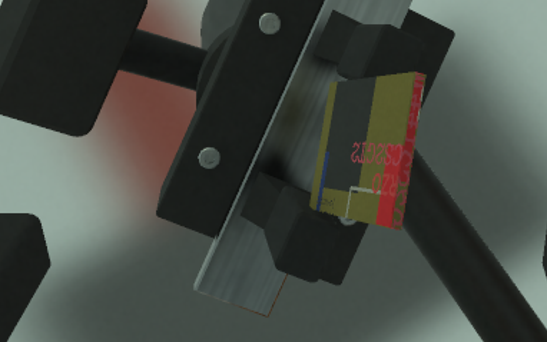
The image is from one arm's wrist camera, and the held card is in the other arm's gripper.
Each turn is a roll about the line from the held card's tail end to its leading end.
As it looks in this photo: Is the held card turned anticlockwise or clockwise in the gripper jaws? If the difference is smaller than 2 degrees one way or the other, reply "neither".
Anticlockwise
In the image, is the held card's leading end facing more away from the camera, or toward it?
Toward
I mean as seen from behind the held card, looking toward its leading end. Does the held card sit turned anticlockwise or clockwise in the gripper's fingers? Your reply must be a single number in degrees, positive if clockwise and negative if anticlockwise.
+11
